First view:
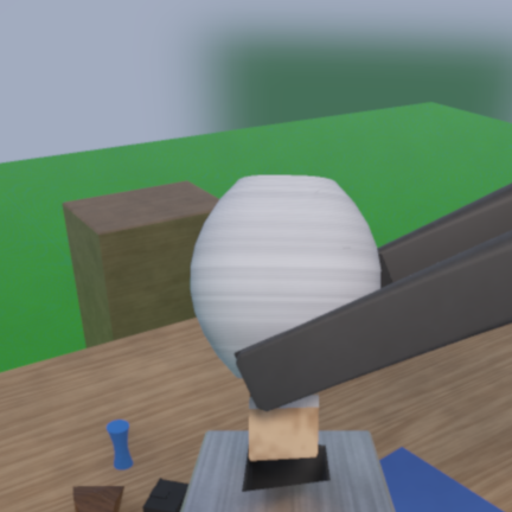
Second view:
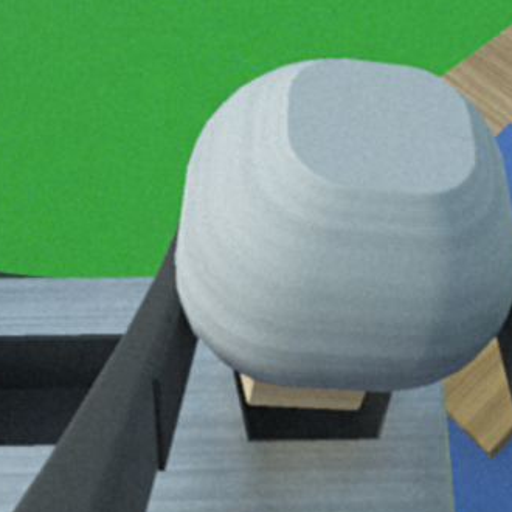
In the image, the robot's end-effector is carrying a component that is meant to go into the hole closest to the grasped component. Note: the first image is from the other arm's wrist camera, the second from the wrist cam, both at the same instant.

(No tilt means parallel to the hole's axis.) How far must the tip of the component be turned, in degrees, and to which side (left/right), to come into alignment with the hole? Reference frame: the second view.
11 degrees, right
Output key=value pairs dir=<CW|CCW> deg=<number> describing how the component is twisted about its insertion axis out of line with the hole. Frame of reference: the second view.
dir=CCW deg=2
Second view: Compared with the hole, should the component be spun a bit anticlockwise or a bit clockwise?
clockwise
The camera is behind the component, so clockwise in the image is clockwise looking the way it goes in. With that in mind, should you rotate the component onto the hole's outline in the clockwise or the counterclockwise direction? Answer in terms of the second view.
Rotate it in the clockwise direction.
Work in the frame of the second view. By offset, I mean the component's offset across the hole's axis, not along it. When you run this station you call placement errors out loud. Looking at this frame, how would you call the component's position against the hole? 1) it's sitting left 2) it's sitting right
1
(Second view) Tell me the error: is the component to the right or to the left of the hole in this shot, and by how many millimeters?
To the left, 2 millimeters
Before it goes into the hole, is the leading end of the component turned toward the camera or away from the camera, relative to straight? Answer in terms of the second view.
away
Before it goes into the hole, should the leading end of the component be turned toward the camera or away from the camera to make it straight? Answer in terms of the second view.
toward
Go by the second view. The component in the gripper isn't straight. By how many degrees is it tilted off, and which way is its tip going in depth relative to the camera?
2°, tip away from the camera
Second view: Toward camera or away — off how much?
1 mm away from the camera.
